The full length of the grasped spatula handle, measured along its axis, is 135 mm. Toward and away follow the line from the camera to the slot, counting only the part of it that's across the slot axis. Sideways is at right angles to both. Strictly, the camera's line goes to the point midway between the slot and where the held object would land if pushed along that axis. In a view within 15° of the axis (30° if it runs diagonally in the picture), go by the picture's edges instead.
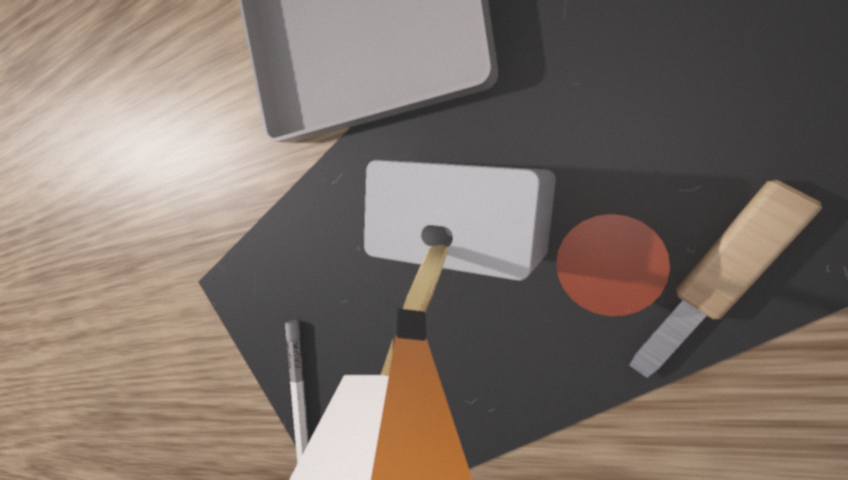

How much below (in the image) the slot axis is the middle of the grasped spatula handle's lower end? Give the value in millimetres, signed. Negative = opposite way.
6
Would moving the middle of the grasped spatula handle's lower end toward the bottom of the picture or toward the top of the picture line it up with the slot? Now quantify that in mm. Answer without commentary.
6 mm up
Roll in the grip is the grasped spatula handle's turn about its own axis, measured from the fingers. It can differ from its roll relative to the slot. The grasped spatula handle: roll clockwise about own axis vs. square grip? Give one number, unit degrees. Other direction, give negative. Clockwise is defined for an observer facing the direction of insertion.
-21
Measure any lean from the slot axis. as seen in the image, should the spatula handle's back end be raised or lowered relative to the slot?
it should be raised.
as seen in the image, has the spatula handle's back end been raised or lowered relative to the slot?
it's been lowered.
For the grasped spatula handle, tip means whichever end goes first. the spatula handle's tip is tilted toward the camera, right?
no
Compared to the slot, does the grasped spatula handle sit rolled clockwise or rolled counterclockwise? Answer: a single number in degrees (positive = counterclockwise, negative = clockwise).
9
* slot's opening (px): (436, 236)
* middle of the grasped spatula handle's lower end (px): (439, 247)
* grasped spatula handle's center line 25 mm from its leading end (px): (429, 271)
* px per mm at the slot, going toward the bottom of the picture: 1.9
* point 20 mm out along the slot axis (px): (420, 242)
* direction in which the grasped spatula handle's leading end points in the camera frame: [0.21, -0.44, 0.87]
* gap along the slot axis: 1 mm
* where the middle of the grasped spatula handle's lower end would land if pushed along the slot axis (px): (440, 247)
